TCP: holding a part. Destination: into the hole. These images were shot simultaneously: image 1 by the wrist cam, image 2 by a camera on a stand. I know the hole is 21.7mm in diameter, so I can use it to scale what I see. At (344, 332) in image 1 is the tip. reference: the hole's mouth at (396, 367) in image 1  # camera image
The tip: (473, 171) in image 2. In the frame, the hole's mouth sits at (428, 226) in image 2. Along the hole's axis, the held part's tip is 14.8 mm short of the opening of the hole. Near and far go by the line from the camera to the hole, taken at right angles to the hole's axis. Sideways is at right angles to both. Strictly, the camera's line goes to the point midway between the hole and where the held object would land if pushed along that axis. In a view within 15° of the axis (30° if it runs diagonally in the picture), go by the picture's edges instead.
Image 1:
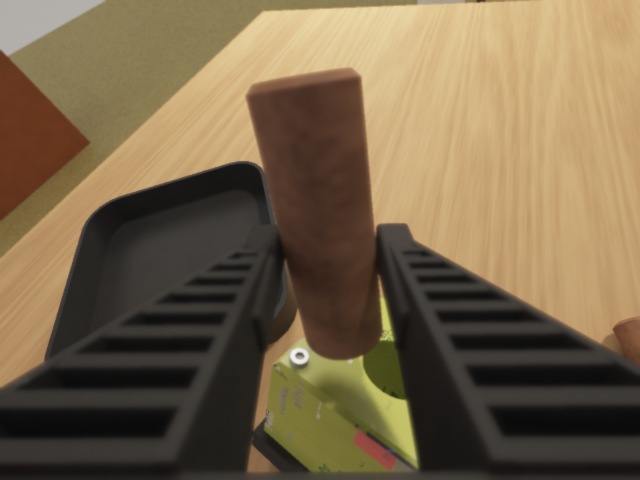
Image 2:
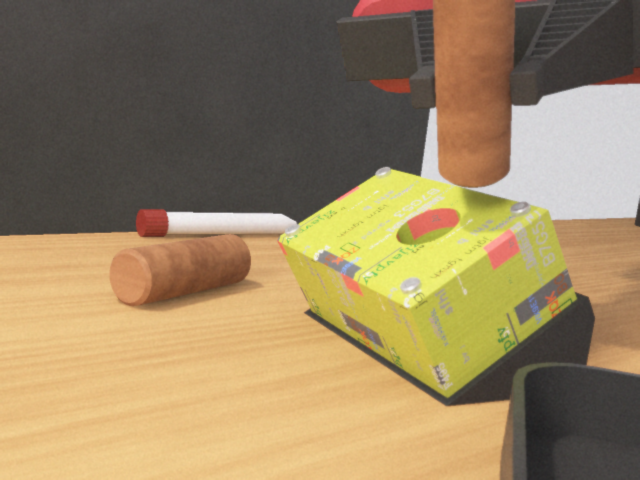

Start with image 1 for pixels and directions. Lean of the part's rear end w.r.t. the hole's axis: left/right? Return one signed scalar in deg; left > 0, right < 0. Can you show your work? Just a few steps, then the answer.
Tip at (344, 332)
50 mm back along its center line: (313, 148)
If it were straight, that would be at (393, 149)
The difference has a component of 71.5 px left
At about 4.85 px/mm, that's 71.5 / 4.85 = 14.7 mm
Its rear end leans asin(14.7 / 50) = 17° that way, so its tip points right
Answer: 17
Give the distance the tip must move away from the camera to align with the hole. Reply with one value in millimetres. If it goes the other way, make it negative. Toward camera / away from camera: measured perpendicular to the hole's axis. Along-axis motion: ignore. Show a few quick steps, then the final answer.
Image 1: tip at (344, 332), hole at (396, 367)
Image 2: tip at (473, 171), hole at (428, 226)
Let g be the gap along the axis, d the offset away from image 1's camera, and s the offset to the right in image 1
s ≈ -17.1 mm
In image 1 it looks 1.5 mm out along the axis: 0.7 g + 0.71 d + 0.09 s = 1.5
In image 2 it looks 10.1 mm out along the axis: 0.9 g - 0.27 d + 0.35 s = 10.1
Solving: g = 14.8 mm, d = -10.3 mm
Answer: 10.3
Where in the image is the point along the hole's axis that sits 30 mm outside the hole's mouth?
(427, 291)
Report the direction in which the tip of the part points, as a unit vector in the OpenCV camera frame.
[0.15, 0.88, 0.45]
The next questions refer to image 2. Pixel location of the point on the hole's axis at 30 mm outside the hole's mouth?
(395, 143)
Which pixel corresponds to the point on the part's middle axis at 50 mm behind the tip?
(473, 9)
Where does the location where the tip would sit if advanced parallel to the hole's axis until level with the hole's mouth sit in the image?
(488, 213)
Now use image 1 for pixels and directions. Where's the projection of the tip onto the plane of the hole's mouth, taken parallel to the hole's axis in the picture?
(334, 368)
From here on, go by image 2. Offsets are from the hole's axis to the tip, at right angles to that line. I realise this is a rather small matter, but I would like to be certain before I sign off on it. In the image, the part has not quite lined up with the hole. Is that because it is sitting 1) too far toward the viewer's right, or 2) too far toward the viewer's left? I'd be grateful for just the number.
1
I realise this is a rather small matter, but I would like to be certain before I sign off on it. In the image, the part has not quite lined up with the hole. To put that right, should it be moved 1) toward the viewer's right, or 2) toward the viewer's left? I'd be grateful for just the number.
2
